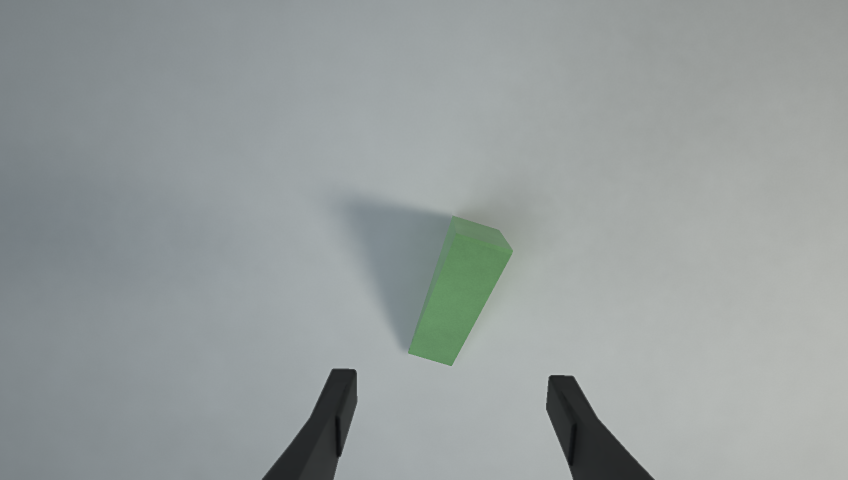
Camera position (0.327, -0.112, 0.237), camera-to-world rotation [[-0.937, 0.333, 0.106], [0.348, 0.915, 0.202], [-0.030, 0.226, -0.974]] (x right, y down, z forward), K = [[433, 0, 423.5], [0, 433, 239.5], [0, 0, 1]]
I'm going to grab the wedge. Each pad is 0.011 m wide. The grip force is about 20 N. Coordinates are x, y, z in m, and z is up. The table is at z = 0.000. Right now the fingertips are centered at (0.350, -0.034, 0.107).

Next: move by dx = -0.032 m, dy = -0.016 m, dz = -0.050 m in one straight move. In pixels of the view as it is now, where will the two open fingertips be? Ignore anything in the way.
(432, 269) and (579, 273)

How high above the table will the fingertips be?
0.057 m

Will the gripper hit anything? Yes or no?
No
